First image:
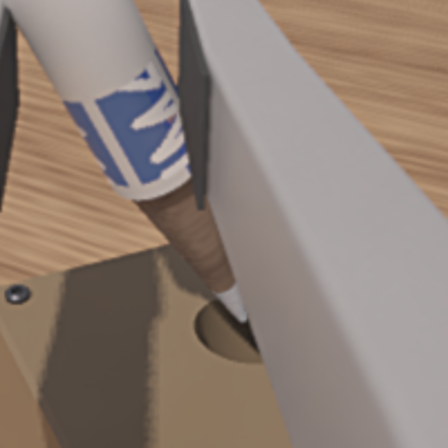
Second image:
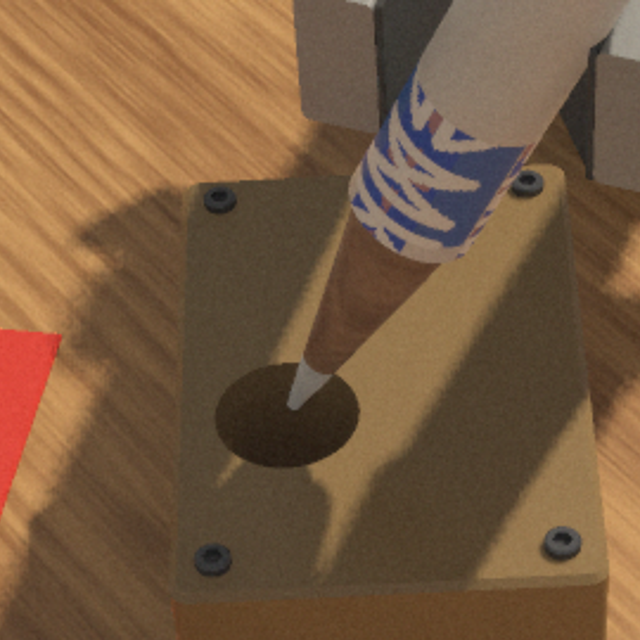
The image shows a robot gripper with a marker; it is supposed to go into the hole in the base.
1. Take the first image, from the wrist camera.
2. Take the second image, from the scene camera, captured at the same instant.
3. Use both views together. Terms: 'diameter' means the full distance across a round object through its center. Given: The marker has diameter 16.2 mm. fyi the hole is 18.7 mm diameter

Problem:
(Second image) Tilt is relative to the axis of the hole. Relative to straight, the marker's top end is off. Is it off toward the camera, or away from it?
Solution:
toward
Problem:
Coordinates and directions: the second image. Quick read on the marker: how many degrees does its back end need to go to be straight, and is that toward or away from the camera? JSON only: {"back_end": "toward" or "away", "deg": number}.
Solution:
{"back_end": "away", "deg": 4}
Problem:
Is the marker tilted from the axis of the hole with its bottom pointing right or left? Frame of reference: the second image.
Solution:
Left
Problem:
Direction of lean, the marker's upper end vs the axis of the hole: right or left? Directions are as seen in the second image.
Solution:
Right
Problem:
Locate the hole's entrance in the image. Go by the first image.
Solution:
(247, 327)
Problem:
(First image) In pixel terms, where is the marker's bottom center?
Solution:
(242, 317)
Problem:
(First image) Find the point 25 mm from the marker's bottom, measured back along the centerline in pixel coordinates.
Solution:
(186, 215)
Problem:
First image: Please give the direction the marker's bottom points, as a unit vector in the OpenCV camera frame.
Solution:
[0.42, 0.79, 0.44]
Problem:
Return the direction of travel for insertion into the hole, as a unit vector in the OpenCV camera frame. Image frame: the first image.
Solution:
[0.00, 0.94, 0.34]
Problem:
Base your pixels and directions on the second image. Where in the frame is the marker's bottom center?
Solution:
(293, 405)
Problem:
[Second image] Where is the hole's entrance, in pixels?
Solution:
(287, 414)
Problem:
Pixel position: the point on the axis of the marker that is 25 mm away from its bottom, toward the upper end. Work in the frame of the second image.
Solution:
(371, 276)
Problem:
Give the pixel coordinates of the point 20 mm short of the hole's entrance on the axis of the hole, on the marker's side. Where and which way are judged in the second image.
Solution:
(275, 301)
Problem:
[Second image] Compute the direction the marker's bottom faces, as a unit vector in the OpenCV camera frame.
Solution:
[-0.39, 0.57, 0.72]
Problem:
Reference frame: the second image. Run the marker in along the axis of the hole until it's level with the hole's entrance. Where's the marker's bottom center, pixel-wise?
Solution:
(294, 416)
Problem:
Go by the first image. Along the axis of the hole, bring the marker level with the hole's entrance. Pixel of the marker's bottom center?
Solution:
(242, 327)
